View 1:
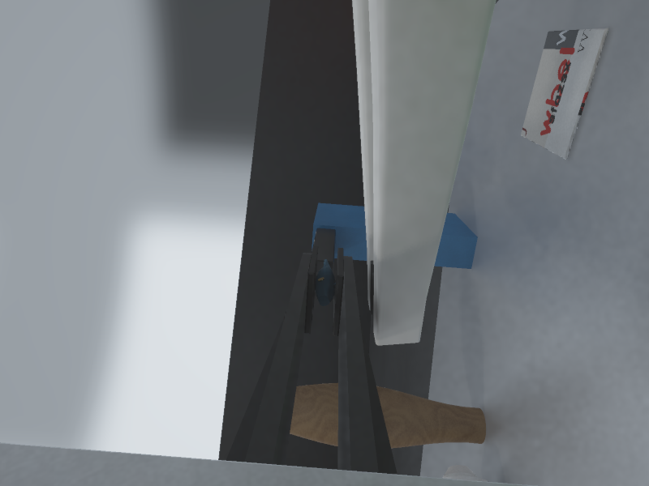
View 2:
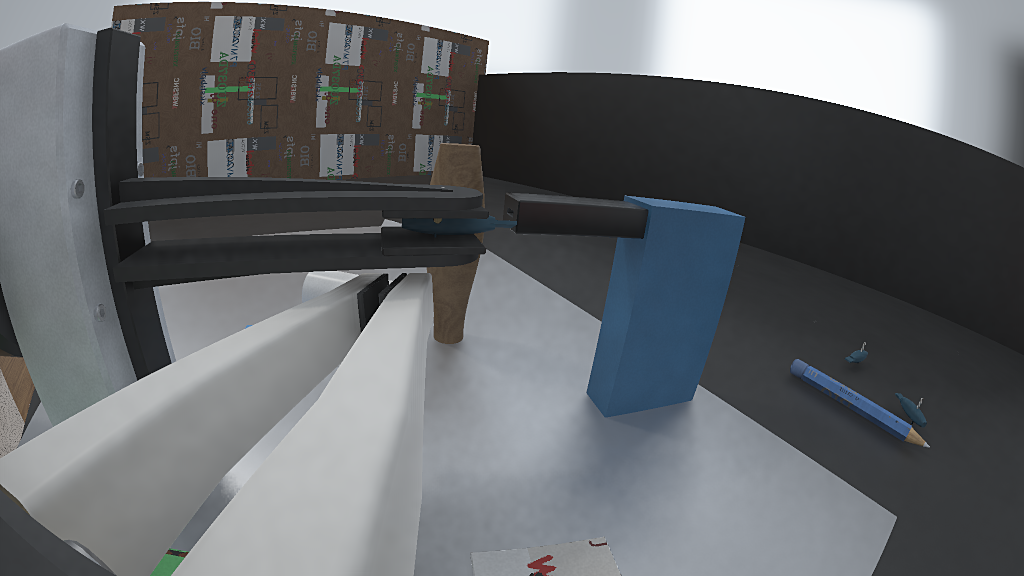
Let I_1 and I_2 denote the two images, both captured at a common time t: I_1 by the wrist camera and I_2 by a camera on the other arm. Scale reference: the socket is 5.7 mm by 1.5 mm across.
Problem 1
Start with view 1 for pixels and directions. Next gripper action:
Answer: Roll the grasped part 25° clockwise, as seen from its rear end. Move the grasped part 2.3 mm to the left and 5.8 mm away from the viewer. Then push it straight in.

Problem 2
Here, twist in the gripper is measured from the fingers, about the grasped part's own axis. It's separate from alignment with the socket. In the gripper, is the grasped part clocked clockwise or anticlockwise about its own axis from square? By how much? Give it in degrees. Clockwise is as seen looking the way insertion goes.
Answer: 25° anticlockwise
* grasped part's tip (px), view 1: (327, 264)
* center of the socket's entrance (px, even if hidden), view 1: (320, 276)
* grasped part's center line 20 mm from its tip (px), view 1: (325, 285)
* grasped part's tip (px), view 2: (514, 224)
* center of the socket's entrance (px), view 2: (510, 212)
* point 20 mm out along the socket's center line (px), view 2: (445, 210)
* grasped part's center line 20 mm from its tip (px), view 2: (447, 222)
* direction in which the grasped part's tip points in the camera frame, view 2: [0.95, -0.01, 0.31]
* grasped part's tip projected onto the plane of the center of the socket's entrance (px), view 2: (514, 224)
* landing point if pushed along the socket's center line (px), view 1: (327, 264)
